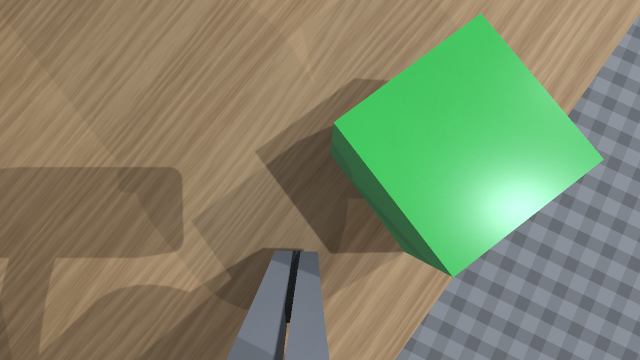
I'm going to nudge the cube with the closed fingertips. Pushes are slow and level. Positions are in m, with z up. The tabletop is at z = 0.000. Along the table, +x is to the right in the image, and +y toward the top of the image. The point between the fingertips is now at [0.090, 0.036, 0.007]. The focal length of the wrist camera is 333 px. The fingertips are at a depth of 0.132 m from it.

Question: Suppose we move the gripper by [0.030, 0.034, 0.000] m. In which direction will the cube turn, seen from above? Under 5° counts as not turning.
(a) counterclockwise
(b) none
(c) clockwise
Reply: c

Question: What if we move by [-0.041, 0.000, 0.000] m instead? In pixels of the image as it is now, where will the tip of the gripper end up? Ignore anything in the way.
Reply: [195, 257]

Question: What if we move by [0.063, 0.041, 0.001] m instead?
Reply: [454, 154]
